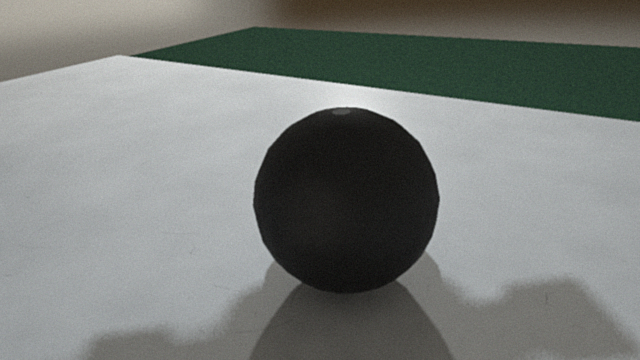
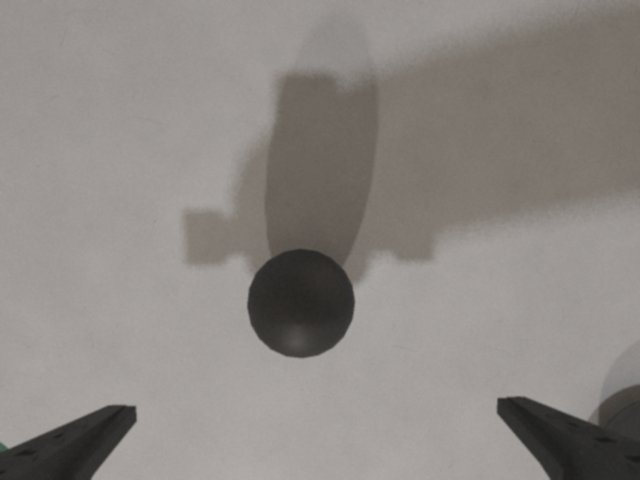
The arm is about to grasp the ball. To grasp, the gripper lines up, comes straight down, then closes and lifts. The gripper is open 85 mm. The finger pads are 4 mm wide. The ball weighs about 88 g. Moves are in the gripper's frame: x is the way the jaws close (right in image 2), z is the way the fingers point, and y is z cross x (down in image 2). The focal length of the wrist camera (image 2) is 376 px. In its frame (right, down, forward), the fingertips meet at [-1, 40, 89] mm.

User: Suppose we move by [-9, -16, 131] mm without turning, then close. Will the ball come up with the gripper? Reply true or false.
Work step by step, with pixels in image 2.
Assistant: Open fingertips: [225, 259] and [372, 257]
Their height above the table: 42 mm
Way in: clear.
The fingers overlap it by 10 mm from their tips.
They only catch its edge, so the first finger pushes it aside.
Answer: false

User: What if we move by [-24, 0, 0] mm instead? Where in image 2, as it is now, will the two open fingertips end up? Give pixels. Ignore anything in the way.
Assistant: [35, 414] and [395, 407]

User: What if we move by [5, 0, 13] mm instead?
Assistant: [180, 384] and [491, 378]

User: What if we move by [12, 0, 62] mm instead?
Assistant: [241, 325] and [452, 321]
